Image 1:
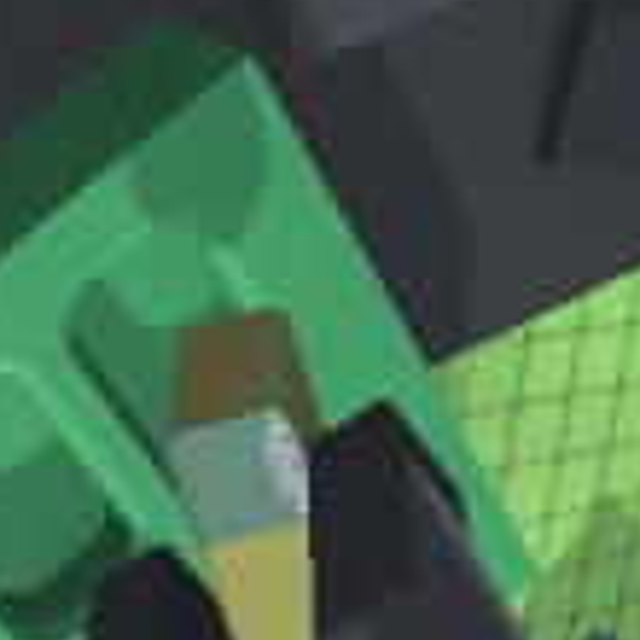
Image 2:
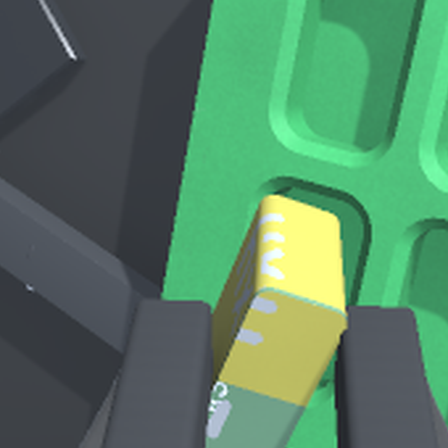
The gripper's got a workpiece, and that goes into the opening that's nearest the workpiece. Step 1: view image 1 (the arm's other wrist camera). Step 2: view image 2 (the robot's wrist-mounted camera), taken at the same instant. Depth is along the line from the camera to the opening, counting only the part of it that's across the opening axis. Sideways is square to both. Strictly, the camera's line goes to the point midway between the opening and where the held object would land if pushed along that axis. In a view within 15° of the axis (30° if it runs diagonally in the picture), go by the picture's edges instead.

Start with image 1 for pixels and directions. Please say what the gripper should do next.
Swing the workpiece's back end 20° up in the image and 23° away from the camera, pivoting on its leading end. Twist it 13° counterclockwise, as seen from its back end. Shift the workpiece 4.5 mm towards the camera. Then slide it straight in.

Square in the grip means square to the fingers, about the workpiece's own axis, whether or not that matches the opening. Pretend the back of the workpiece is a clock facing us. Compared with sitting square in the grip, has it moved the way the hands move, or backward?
It has moved the way the hands move, 19°.
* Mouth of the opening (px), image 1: (196, 364)
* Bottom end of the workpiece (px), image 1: (266, 432)
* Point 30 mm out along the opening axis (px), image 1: (343, 480)
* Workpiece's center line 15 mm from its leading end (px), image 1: (266, 499)
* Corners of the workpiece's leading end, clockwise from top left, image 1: (171, 333), (283, 301), (356, 524), (251, 552)
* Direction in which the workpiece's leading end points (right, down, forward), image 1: [0.00, -0.44, 0.90]
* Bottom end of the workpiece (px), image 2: (270, 279)
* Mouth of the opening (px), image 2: (294, 293)
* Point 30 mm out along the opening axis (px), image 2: (207, 339)
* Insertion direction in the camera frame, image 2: [0.39, -0.15, 0.91]
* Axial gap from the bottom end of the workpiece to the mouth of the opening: 11.2 mm
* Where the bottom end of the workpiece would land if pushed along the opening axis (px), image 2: (299, 266)
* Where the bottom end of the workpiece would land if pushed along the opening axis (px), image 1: (216, 391)
